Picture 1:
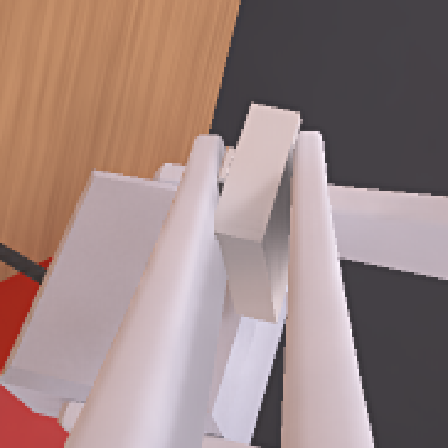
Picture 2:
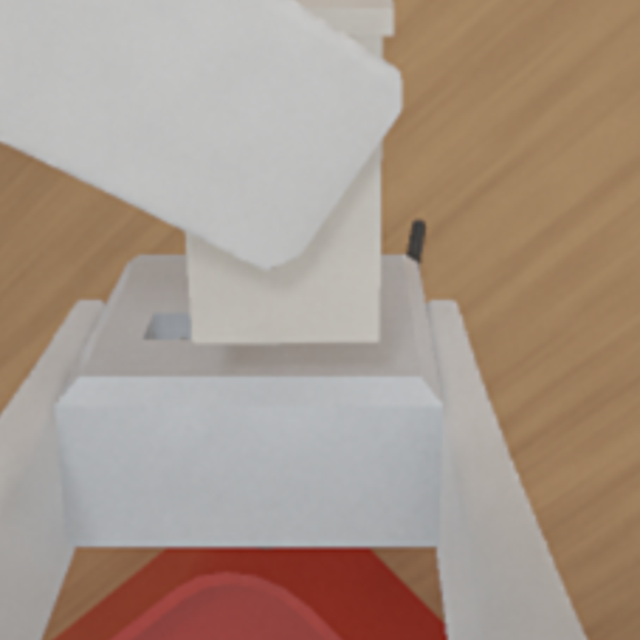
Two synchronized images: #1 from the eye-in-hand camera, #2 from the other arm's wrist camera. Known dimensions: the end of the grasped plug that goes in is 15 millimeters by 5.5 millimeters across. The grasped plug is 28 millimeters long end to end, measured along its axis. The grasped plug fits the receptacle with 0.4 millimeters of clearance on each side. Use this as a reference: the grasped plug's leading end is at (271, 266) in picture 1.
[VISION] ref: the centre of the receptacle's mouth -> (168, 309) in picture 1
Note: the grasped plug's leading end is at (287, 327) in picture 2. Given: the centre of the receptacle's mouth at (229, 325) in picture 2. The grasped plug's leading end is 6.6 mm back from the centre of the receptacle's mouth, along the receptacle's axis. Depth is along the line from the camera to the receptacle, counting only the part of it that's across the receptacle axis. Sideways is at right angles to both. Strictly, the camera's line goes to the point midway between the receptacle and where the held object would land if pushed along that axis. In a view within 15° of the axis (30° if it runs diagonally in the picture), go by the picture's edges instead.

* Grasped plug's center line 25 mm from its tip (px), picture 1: (258, 180)
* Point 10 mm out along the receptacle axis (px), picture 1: (149, 280)
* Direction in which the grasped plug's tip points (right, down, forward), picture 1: [0.02, 0.61, 0.79]
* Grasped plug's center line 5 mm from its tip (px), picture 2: (285, 273)
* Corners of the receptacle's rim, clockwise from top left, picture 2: (153, 312), (310, 312), (309, 339), (142, 339)
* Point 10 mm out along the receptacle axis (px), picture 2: (225, 228)
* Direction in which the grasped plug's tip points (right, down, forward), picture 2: [0.00, 0.92, 0.39]
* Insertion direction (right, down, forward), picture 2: [0.00, 0.96, 0.29]
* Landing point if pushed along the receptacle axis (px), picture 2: (288, 399)
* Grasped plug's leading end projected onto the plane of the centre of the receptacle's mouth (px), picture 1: (279, 286)
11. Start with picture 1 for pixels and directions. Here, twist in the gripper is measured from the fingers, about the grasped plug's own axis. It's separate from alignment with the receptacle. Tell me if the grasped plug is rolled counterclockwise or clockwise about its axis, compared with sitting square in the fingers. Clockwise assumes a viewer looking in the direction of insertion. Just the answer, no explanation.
Clockwise
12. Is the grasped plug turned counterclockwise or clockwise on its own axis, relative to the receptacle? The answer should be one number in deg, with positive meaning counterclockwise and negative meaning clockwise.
0.6
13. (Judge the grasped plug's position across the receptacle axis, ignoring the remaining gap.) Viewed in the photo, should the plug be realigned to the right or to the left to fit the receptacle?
Left
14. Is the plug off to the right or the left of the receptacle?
It's off to the right.
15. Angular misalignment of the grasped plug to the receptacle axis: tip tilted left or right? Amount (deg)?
Left, 4.5°
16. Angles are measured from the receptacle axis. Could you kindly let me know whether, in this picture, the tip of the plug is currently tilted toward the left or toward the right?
The tip is tilted toward the left.
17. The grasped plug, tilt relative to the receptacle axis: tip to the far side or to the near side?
Far side
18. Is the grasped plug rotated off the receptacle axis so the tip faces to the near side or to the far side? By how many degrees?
Far side, 4.6°
